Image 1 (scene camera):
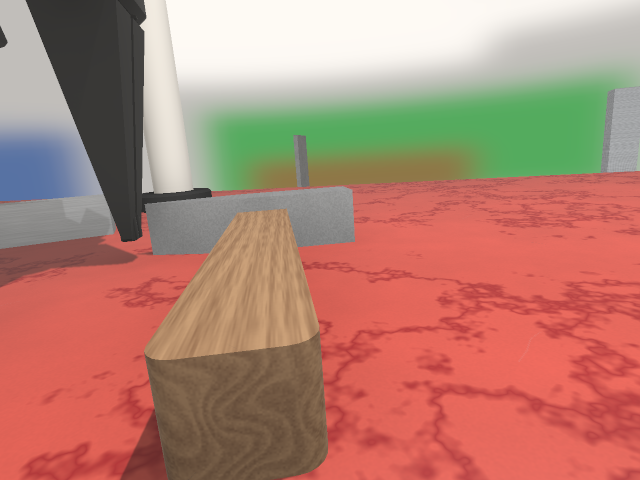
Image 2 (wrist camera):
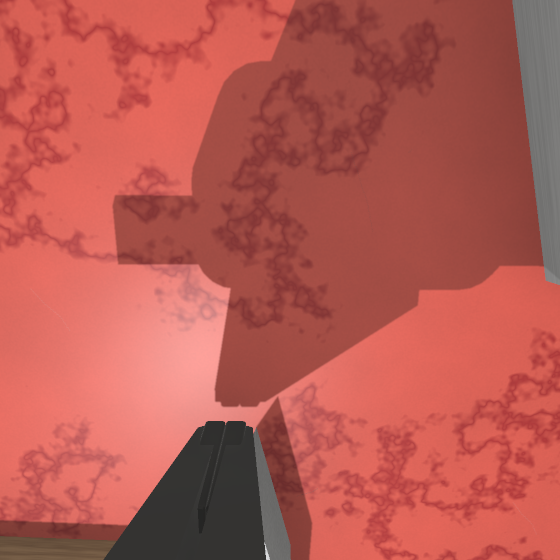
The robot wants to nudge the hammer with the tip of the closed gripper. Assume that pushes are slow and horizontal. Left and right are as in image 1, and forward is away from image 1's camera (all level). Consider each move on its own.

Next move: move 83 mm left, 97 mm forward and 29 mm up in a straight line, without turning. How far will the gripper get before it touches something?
All the way

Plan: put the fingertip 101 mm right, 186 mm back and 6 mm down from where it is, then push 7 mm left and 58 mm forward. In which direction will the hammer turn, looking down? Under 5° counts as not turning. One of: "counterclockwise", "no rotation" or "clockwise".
no rotation

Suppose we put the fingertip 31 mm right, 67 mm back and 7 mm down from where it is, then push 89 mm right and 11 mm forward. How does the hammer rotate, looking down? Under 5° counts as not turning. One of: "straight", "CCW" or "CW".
CCW

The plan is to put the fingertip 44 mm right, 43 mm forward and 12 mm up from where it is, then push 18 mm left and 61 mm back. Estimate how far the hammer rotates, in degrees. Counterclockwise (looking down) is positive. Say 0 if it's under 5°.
31

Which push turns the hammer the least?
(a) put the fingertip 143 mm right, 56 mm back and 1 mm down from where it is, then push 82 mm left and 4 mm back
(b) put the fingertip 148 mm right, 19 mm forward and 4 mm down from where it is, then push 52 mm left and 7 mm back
(b)

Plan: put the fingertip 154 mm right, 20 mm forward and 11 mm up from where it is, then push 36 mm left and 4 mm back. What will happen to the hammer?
It slides along with almost no turn.

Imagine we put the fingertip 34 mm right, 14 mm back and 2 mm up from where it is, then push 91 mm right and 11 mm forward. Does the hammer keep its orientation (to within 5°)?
No

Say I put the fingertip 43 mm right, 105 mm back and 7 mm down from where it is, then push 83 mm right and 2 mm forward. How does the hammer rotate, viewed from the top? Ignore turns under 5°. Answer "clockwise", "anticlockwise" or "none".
anticlockwise

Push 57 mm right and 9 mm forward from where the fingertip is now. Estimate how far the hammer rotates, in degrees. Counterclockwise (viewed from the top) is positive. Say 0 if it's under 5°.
-9

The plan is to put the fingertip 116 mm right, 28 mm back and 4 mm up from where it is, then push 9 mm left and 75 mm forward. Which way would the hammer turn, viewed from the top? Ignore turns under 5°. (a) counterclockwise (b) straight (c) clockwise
a
